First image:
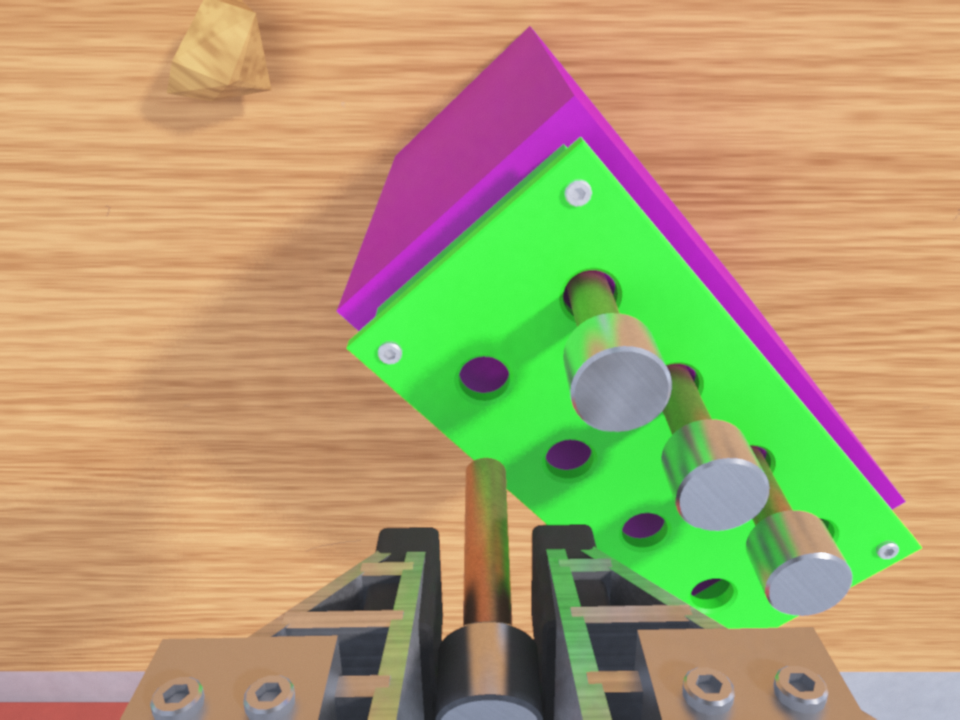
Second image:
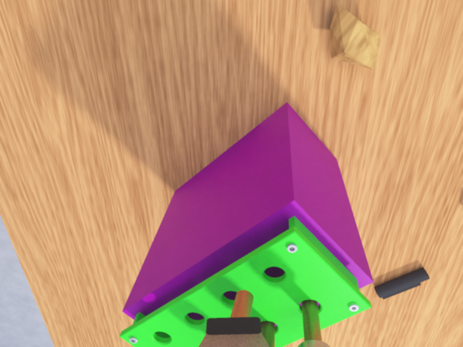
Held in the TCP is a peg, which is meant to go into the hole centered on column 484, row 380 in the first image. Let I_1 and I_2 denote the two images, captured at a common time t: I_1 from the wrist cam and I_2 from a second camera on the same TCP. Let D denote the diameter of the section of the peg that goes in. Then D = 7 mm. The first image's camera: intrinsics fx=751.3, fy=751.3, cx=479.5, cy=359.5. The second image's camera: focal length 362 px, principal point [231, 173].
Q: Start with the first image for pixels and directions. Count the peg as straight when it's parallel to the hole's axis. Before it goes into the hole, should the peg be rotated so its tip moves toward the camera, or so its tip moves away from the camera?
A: It should be rotated so its tip moves away from the camera.
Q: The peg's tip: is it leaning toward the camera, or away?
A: toward
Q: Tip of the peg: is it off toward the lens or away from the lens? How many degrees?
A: Toward the lens, 6.8°
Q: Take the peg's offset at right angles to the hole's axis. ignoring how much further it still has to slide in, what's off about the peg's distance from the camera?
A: it's too far
